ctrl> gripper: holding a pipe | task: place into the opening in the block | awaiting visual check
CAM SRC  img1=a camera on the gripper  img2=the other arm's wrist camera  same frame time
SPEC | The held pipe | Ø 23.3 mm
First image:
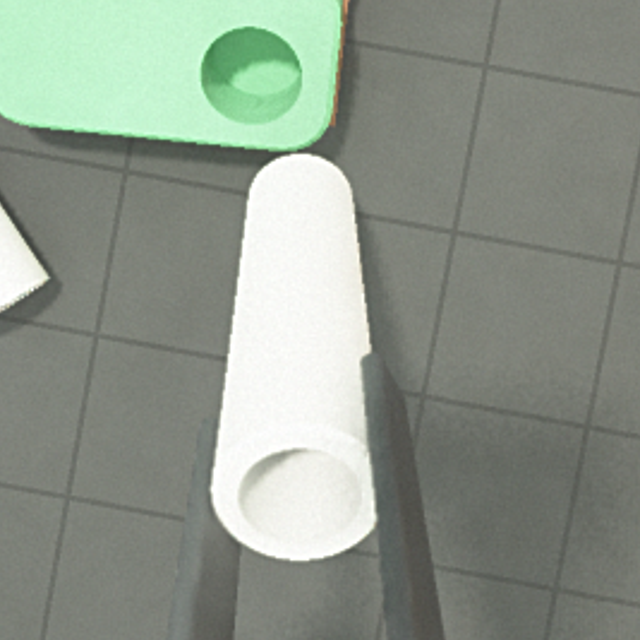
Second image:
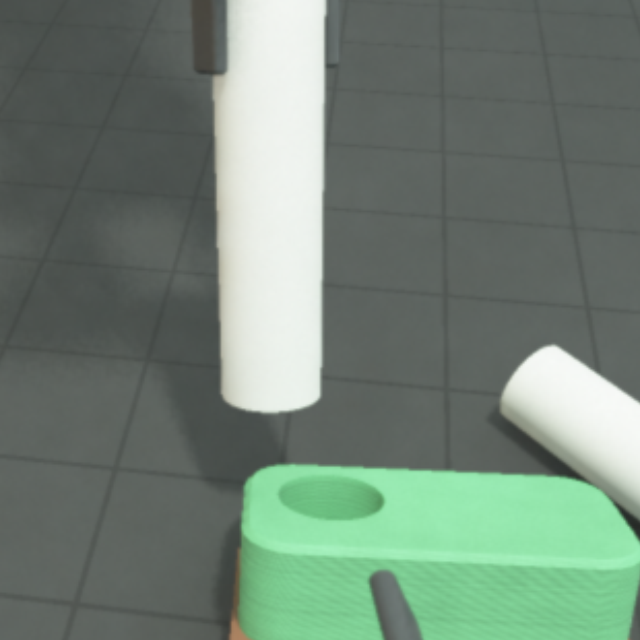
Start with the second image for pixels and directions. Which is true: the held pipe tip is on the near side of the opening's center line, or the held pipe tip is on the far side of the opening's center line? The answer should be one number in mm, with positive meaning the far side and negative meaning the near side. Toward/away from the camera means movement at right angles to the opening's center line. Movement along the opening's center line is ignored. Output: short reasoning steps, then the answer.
The second image: tip at (271,393), opening at (331,496)
The first image: tip at (300,202), opening at (251,77)
Let g be the gap along the axis, d the offset away from the second image's camera, and s the offset to the right in the second image
s ≈ -15.1 mm
In the second image it looks 23.4 mm out along the axis: 0.91 g + 0.42 d + 0.02 s = 23.4
In the first image it looks 23.2 mm out along the axis: 0.34 g + 0.92 d + 0.18 s = 23.2
Solving: g = 15.7 mm, d = 22.4 mm
=> 22.4
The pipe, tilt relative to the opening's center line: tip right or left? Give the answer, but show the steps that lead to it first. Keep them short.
Tip at (271,393)
50 mm back along its center line: (269,180)
If it were straight, that would be at (280,179)
The difference has a component of 11.1 px left
At about 4.54 px/mm, that's 11.1 / 4.54 = 2.4 mm
Its tail end leans asin(2.4 / 50) = 3° that way, so its tip points right
=> right
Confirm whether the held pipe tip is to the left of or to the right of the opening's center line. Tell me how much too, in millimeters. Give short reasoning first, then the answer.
Tip at (271,393), opening at (331,496)
Gap along the axis ≈ 15.7 mm
Pushed straight in, it lands at (268,453)
Its miss has a component of 64.9 px left
Scale that way ≈ 4.3 px/mm
Offset = 64.9 / 4.3 = 15.1 mm
=> 15.1 mm left
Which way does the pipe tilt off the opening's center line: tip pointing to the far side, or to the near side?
far side
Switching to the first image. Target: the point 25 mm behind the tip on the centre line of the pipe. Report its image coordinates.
(300,256)
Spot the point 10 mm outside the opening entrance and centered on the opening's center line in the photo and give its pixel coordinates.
(246,91)
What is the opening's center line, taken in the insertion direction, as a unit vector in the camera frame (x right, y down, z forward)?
[0.05, -0.43, 0.90]
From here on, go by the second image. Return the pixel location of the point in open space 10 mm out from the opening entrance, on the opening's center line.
(334,455)
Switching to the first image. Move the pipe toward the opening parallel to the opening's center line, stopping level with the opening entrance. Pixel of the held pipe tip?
(304,173)
